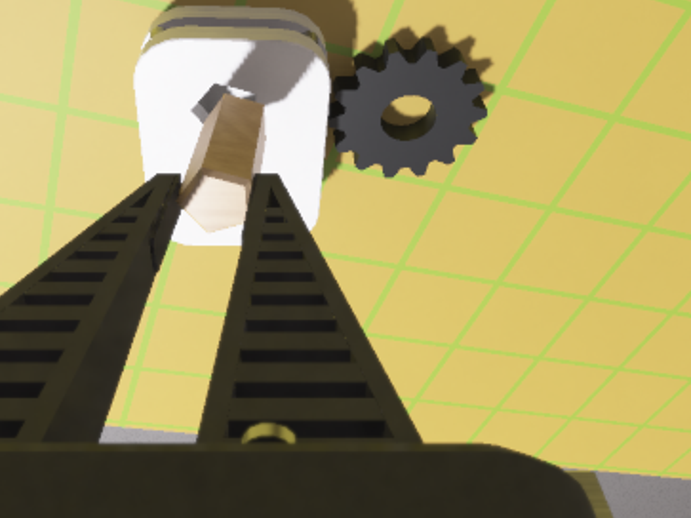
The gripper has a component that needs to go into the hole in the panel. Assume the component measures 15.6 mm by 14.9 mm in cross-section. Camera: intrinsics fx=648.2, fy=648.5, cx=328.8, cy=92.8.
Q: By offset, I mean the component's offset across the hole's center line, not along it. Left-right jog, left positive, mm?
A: 3.0 mm
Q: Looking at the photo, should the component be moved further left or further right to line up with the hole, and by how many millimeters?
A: Further left, 3.0 mm
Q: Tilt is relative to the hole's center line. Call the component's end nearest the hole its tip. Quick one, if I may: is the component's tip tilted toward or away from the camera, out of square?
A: Away
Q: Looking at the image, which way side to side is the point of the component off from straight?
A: Right
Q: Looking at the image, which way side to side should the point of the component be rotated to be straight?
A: Left
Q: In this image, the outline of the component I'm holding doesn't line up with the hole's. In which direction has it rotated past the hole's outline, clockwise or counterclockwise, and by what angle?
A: Counterclockwise, 3.8°.
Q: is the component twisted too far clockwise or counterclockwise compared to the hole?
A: counterclockwise
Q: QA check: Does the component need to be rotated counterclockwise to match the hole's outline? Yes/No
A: No
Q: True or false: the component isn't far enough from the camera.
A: True
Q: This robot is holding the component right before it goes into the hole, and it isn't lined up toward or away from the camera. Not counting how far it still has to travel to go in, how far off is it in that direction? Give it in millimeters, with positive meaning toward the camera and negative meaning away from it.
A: +3.1 mm
